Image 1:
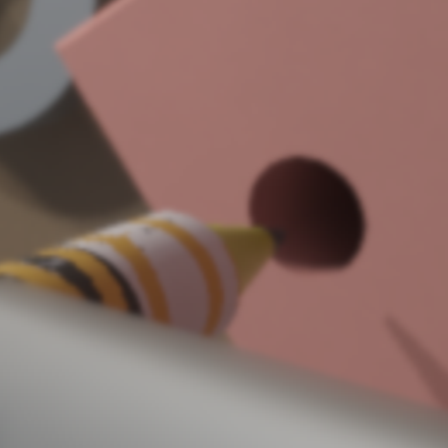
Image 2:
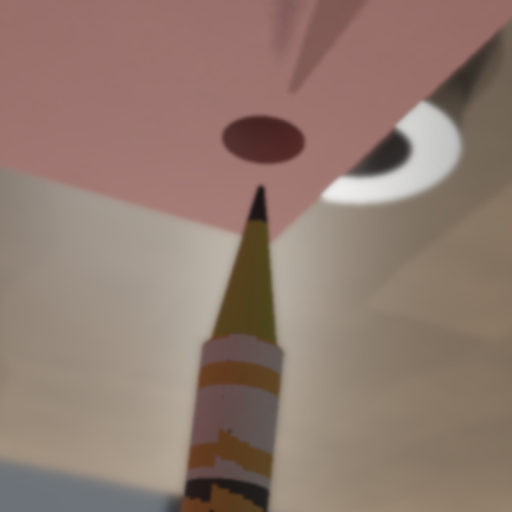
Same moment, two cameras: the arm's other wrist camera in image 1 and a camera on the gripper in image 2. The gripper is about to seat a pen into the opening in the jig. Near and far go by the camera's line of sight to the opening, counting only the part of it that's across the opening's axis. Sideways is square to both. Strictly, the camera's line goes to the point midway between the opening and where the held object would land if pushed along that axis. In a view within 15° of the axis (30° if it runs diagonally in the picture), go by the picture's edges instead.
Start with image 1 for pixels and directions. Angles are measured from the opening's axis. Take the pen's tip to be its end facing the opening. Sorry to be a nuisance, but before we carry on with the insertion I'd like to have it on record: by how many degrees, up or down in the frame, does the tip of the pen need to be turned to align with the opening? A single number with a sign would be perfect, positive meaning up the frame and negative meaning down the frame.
-2°
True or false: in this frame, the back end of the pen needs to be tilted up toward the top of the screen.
True
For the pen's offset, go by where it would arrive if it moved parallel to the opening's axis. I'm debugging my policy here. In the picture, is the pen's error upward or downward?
Downward
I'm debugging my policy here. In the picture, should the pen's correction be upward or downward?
Upward
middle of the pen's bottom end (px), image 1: [280, 235]
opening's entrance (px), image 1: [305, 216]
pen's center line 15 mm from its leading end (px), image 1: [198, 269]
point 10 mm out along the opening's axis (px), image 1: [254, 231]
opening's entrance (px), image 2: [263, 140]
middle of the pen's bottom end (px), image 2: [261, 187]
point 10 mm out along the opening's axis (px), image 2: [251, 226]
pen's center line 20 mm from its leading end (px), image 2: [240, 366]
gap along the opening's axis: 6 mm
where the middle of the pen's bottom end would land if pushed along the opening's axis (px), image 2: [267, 137]
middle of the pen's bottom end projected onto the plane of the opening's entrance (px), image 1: [309, 226]
